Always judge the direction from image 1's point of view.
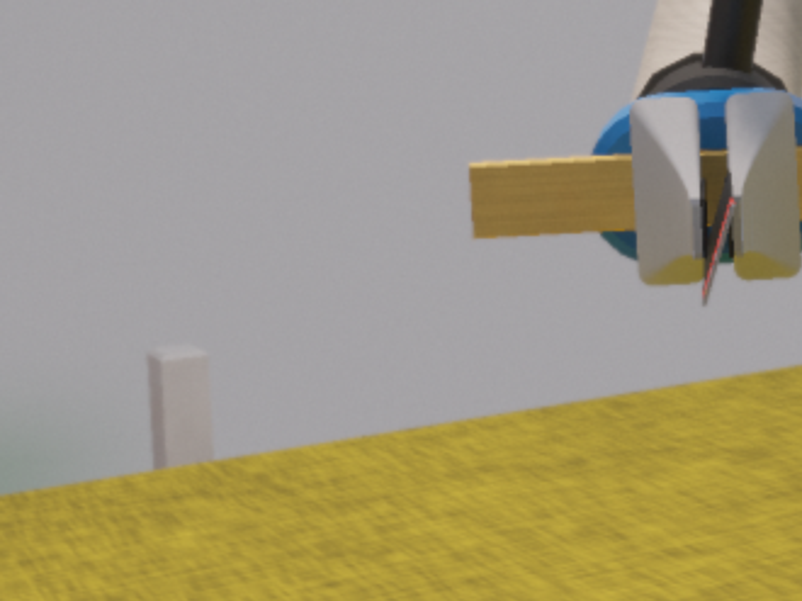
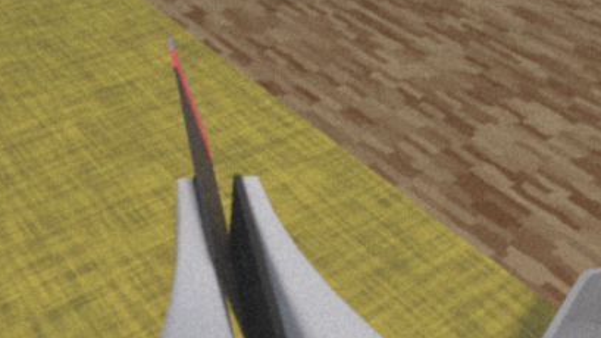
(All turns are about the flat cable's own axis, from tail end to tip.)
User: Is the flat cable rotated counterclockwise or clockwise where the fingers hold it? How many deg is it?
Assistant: clockwise, 19 degrees
